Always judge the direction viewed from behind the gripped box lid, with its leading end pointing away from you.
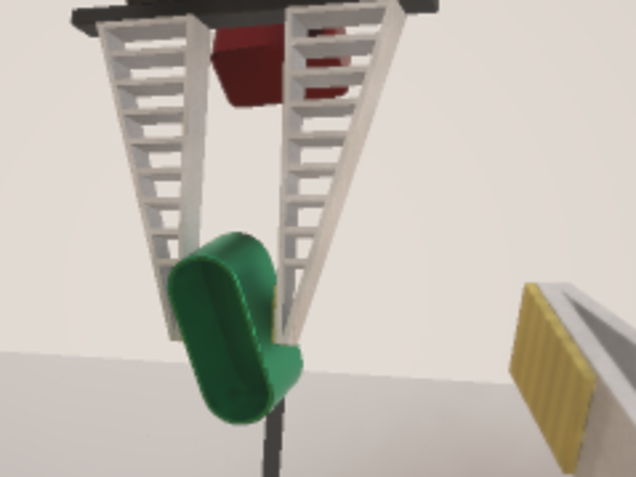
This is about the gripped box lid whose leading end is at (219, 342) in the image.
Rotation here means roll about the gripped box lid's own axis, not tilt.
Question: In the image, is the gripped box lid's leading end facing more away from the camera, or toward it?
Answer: toward
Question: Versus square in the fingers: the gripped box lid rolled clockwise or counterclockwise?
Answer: clockwise
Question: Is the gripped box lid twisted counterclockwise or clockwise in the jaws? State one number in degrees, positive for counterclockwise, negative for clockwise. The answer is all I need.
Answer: -13
